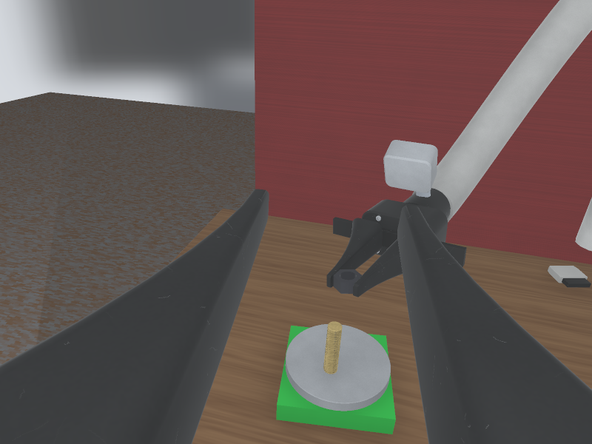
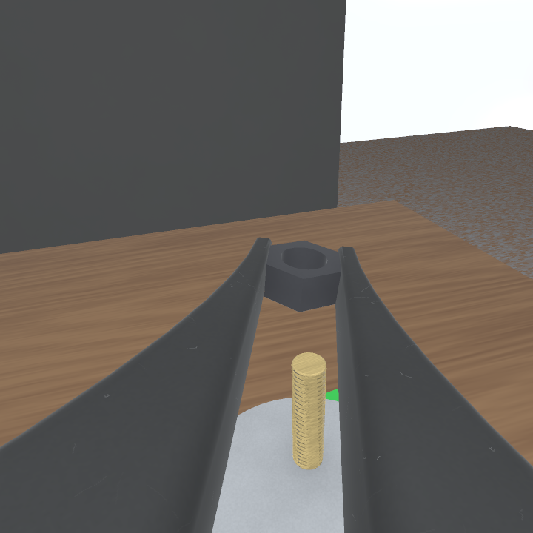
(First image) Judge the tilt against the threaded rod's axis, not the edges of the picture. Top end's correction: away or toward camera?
toward
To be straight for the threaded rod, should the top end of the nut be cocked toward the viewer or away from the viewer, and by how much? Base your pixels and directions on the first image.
Toward the viewer, 3°
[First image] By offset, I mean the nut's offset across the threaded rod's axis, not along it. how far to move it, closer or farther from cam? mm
closer, 7.1 mm
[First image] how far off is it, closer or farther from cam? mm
farther, 7.1 mm
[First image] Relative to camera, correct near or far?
Near
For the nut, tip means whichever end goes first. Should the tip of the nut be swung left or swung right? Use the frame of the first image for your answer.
It should be swung left.
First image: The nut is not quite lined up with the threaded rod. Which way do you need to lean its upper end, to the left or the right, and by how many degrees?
To the right, 5°
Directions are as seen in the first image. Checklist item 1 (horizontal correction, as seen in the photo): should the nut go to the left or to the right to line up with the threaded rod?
Left
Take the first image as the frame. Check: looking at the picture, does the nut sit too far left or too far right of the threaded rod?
Too far right
